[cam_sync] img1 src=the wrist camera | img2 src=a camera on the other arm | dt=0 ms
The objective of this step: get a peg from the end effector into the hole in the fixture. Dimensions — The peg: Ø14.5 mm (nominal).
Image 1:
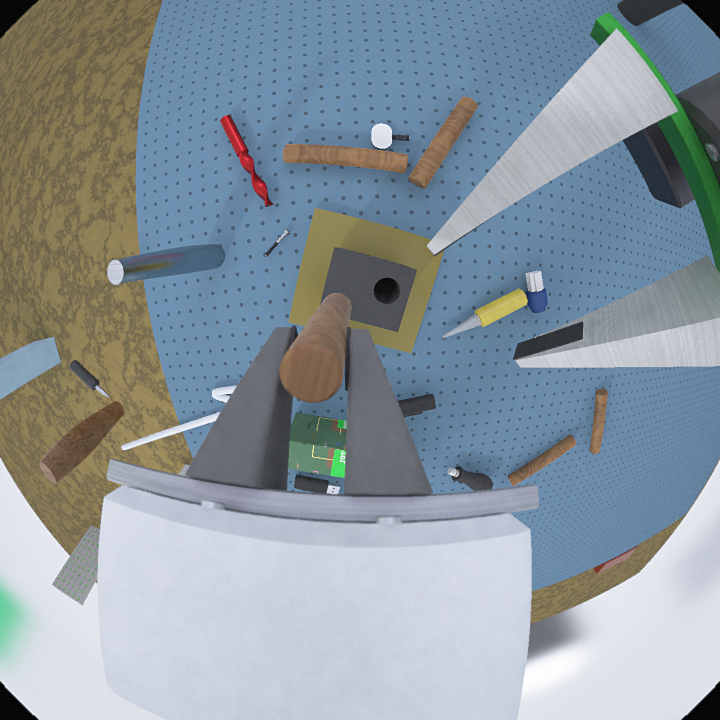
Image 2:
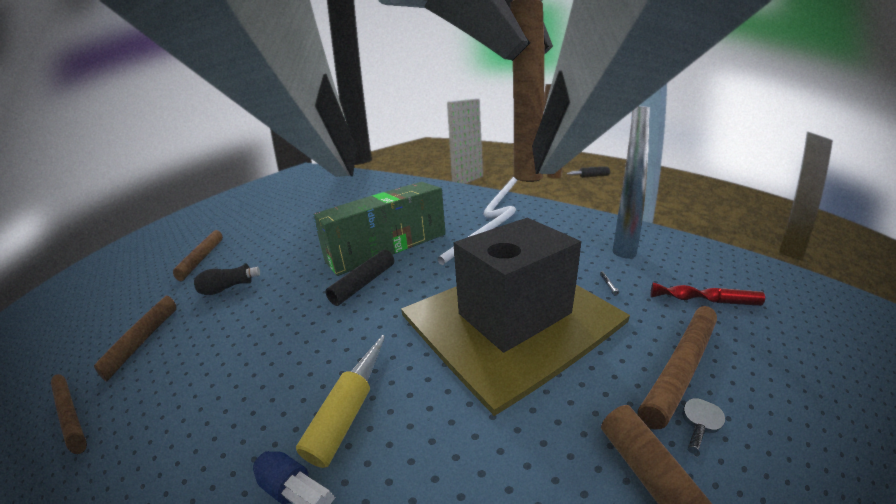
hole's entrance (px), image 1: (387,290)
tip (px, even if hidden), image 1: (336,307)
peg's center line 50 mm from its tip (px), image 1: (326,333)
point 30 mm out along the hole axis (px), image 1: (392,299)
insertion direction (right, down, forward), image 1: [0.00, -0.36, 0.93]
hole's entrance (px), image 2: (504,250)
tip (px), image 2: (528,178)
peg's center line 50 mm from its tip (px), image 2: (528,75)
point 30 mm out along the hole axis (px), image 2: (503,187)
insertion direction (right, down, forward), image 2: [0.06, 0.87, 0.48]
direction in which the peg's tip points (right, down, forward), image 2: [0.05, 0.87, 0.50]
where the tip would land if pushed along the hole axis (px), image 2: (527,228)
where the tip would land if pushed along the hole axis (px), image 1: (340,298)

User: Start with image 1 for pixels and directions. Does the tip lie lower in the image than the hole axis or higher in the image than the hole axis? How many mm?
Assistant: lower, 4.3 mm

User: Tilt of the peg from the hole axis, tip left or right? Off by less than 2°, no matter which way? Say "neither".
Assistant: neither

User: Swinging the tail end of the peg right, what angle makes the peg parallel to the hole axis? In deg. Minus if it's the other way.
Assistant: 0

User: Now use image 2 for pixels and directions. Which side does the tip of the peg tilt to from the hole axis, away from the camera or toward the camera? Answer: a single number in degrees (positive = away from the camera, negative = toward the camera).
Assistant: +1

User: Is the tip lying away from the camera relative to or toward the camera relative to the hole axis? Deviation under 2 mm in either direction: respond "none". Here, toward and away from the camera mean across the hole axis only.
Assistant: away
